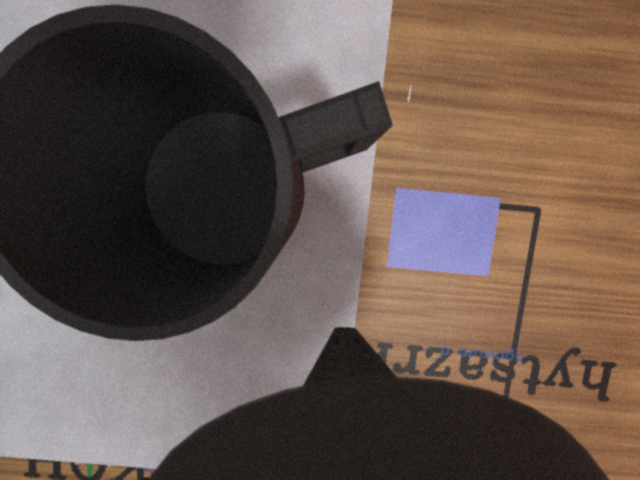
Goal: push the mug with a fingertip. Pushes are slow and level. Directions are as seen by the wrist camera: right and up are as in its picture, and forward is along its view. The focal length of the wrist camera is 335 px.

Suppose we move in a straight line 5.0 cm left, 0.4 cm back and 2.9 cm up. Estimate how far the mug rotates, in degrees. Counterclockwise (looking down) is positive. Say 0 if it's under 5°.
-24
